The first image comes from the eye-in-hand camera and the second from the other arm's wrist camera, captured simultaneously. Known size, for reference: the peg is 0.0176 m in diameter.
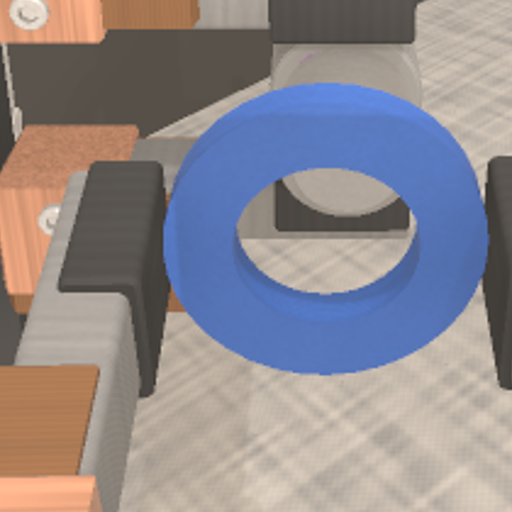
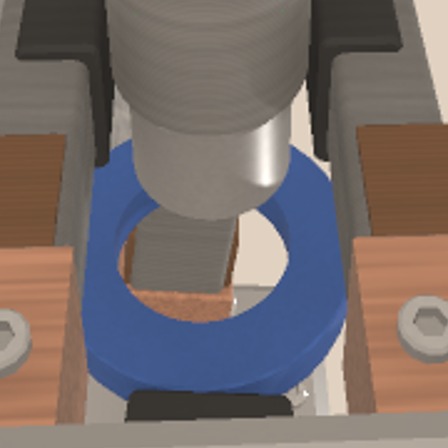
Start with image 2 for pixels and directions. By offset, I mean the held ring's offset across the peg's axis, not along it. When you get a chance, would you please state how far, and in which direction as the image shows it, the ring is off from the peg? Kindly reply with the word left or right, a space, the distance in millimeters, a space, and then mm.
left 1.3 mm
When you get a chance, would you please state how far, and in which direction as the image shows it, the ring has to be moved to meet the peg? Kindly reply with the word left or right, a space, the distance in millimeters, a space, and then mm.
right 1.3 mm
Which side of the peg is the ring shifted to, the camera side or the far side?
The camera side, 2.7 mm.
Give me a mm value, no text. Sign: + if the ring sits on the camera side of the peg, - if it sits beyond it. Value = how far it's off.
2.7
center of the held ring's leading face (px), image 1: [326, 220]
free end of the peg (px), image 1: [348, 164]
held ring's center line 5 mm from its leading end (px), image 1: [326, 246]
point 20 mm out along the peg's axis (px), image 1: [352, 265]
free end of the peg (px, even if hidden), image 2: [212, 164]
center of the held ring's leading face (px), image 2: [202, 239]
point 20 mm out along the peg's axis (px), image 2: [214, 271]
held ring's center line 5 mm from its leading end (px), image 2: [203, 266]
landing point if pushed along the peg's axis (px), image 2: [201, 184]
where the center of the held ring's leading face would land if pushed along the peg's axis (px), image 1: [326, 173]
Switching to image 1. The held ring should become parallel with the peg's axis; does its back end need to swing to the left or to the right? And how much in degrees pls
0°
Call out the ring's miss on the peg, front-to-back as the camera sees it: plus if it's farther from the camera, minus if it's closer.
+1.2 mm
